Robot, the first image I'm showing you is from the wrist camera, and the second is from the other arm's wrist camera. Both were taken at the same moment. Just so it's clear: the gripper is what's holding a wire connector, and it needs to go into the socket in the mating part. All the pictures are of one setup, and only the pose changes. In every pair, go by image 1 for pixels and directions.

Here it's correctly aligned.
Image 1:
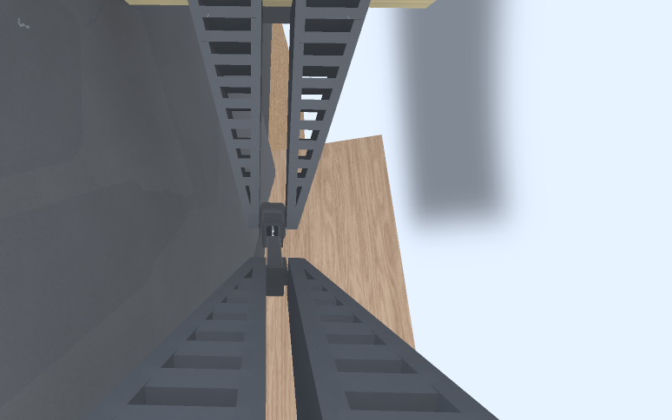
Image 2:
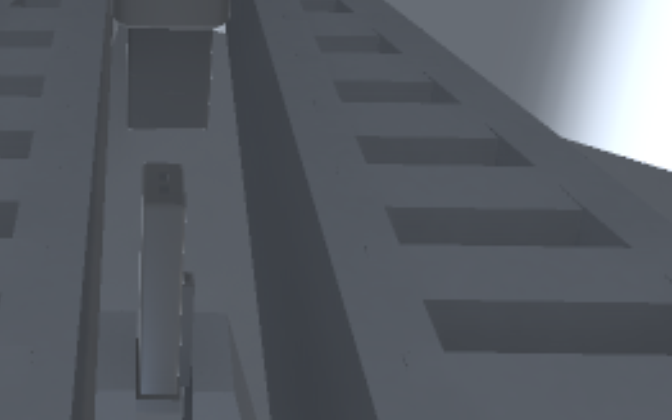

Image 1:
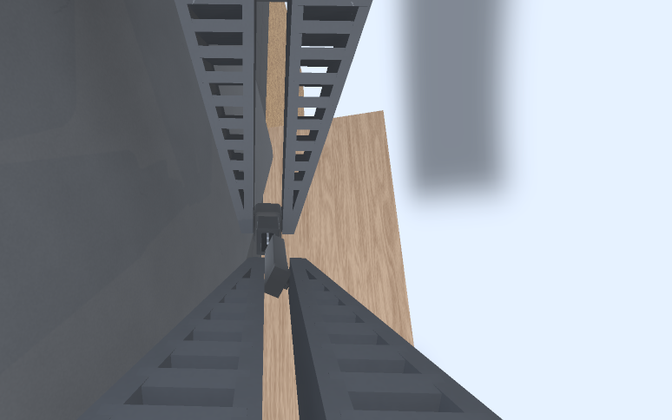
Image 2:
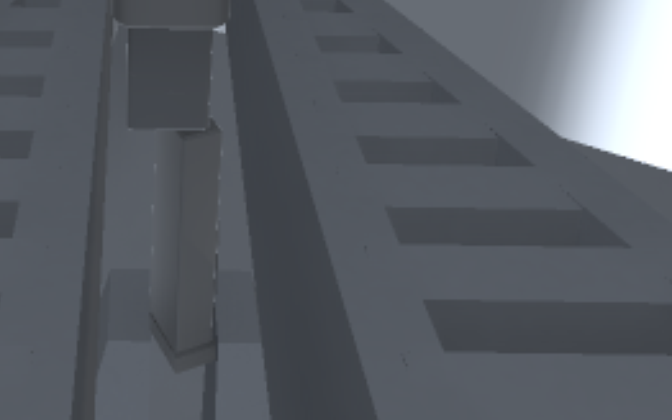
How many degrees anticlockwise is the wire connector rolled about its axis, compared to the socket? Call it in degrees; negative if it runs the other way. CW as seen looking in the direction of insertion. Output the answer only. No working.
-23.4

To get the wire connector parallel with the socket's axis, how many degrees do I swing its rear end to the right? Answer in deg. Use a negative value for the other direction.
+0.1

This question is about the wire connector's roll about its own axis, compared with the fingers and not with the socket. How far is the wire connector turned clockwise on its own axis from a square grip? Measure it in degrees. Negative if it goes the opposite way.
+23.4
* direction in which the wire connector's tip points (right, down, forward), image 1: [0.02, -0.28, 0.96]

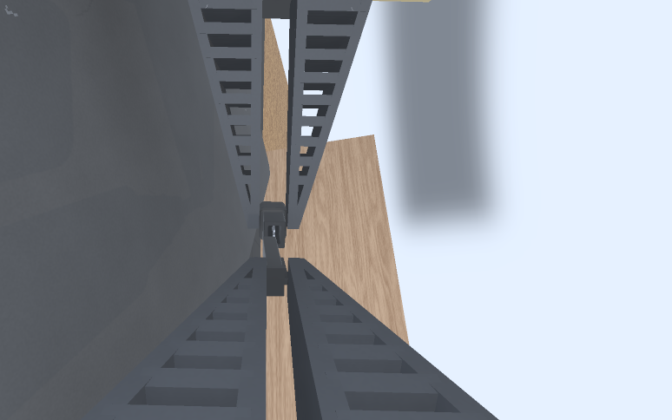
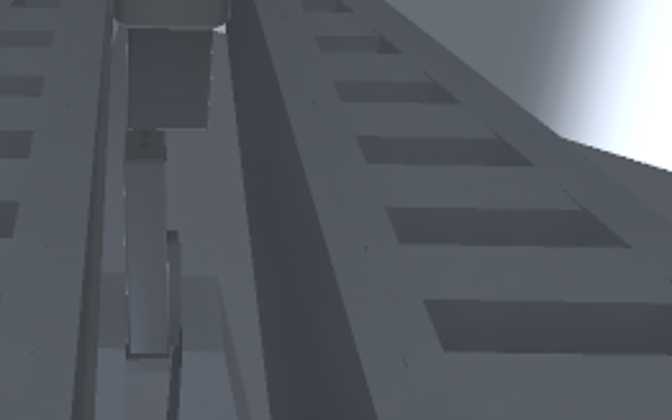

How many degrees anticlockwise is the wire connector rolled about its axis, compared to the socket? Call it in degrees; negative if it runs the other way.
0.0

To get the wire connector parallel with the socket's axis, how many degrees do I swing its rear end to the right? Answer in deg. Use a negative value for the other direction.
-1.9

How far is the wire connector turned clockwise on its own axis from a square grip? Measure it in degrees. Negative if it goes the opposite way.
0.0
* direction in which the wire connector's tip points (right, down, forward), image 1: [-0.04, -0.28, 0.96]

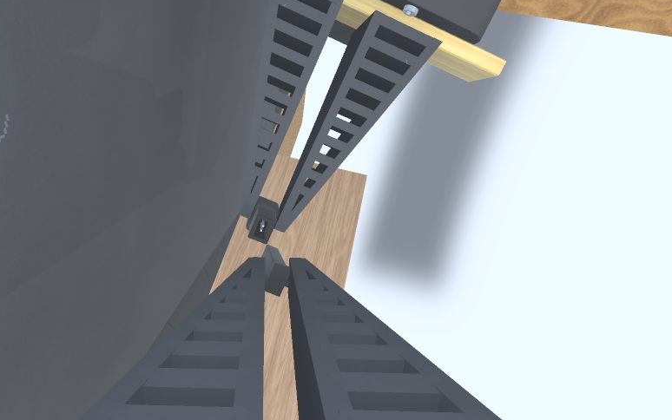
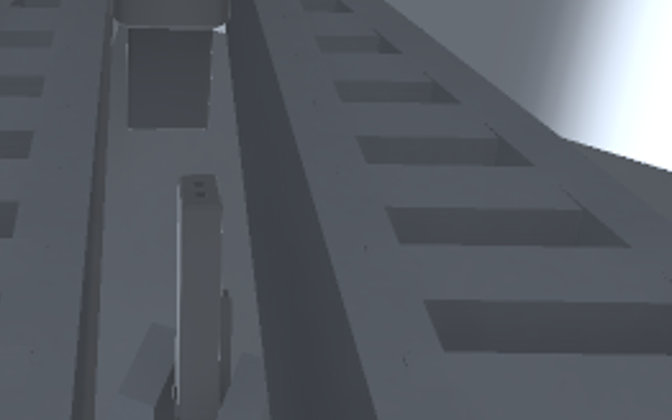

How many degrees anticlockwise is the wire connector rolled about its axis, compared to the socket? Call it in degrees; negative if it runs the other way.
-1.0

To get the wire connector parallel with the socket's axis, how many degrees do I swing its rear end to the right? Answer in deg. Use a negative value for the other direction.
-4.6

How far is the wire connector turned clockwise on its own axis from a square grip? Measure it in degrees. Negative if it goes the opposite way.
+22.3
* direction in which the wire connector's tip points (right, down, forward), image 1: [-0.07, -0.13, 0.99]

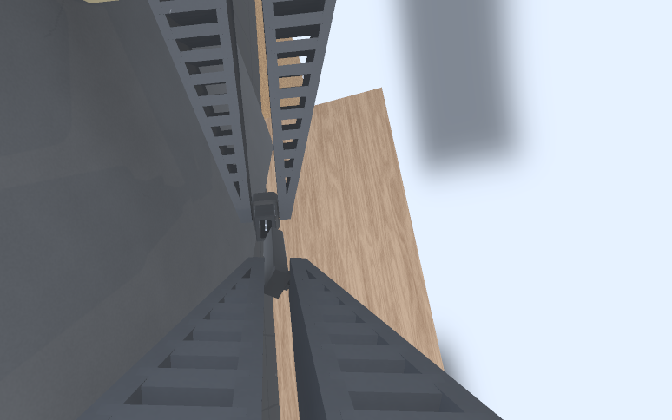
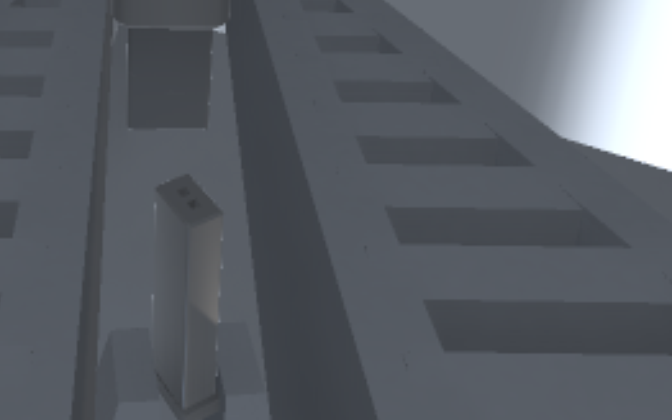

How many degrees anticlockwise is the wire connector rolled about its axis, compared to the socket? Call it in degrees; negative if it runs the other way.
-30.0

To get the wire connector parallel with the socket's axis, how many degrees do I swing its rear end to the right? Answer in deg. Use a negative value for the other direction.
-0.8

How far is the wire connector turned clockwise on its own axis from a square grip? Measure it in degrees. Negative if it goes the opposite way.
+24.0
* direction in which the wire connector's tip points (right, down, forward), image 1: [-0.01, -0.41, 0.91]
